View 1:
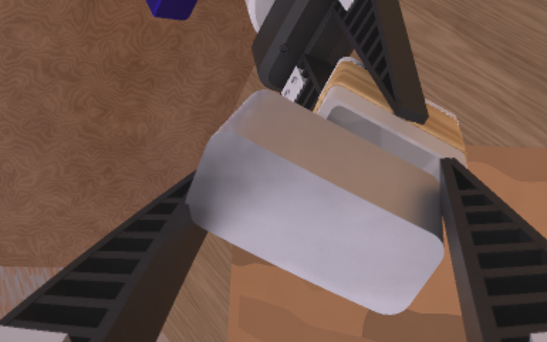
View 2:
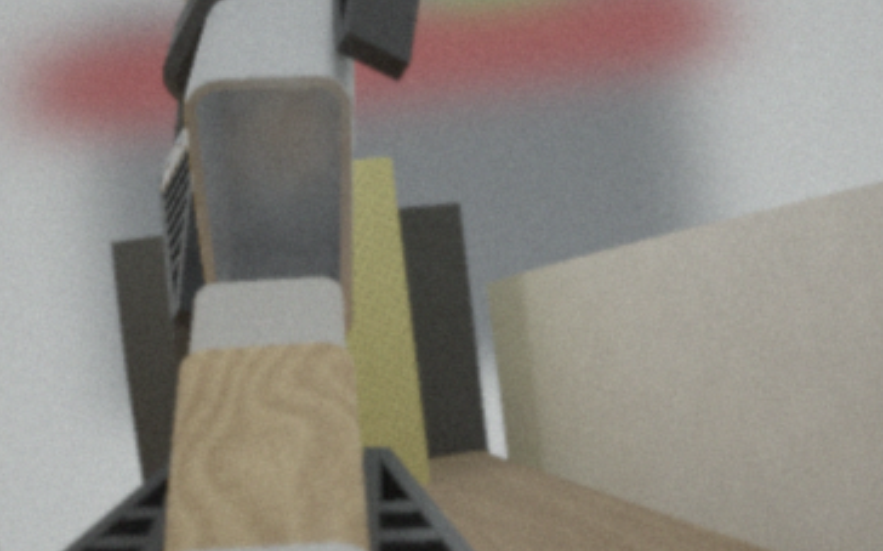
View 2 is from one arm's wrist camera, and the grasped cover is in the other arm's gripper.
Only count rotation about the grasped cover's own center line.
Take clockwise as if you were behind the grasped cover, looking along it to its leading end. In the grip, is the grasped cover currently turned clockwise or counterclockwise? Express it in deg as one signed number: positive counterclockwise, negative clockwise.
-30

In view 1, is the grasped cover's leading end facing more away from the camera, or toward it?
away
